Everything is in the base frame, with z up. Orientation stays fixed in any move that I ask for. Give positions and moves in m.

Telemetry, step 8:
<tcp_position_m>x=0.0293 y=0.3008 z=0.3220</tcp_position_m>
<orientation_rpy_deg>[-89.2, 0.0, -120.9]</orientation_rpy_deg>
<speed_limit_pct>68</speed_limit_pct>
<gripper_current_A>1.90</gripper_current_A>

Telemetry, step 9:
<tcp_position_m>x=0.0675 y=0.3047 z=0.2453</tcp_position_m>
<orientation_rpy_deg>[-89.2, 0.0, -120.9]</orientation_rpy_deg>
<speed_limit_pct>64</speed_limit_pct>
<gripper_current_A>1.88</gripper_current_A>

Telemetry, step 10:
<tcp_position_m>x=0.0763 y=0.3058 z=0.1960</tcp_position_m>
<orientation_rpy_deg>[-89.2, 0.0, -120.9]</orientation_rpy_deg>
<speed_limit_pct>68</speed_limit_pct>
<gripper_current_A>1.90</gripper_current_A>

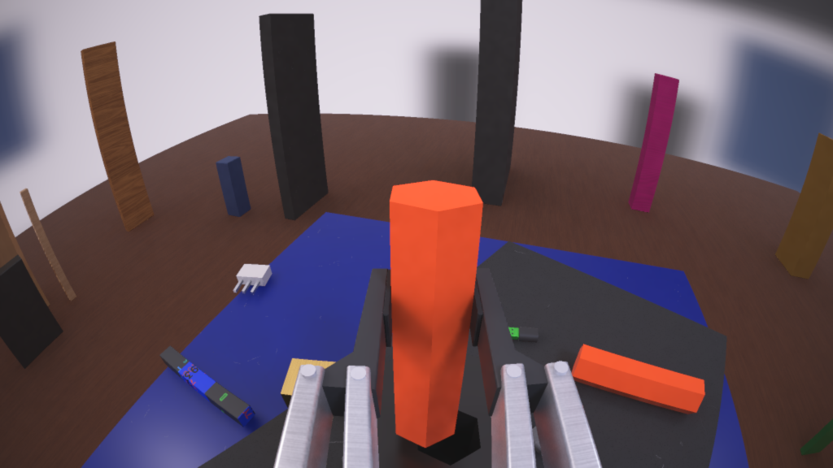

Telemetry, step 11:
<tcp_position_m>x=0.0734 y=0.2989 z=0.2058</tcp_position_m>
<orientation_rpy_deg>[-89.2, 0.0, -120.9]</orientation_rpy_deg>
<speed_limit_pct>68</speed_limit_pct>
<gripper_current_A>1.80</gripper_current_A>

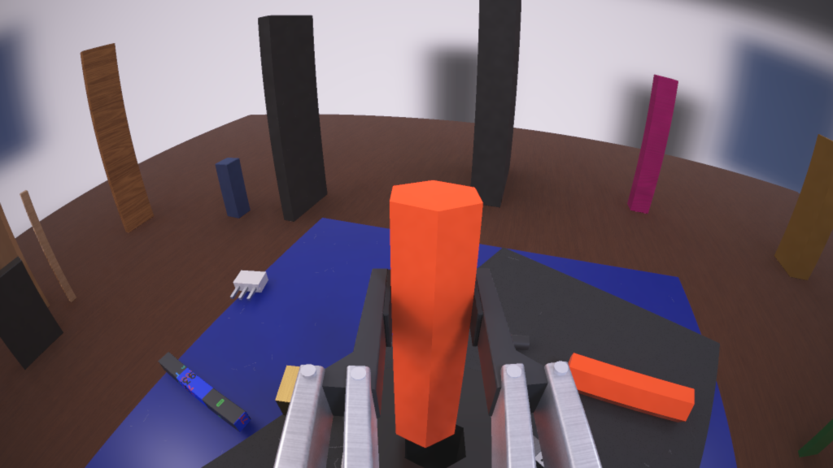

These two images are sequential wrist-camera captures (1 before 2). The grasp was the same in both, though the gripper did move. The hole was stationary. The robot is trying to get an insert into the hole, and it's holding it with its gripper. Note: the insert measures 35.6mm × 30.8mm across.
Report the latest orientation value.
[-89.2, 0.0, -120.9]
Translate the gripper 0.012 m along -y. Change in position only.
x=0.0000 y=-0.0120 z=0.0000
